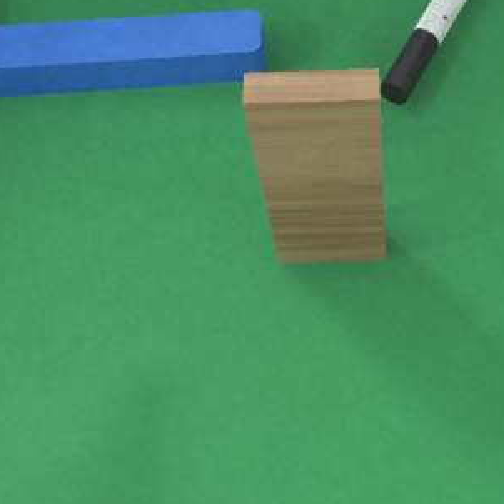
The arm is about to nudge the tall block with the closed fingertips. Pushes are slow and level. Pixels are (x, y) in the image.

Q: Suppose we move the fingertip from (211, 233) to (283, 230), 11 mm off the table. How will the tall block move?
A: It slides along with almost no turn.
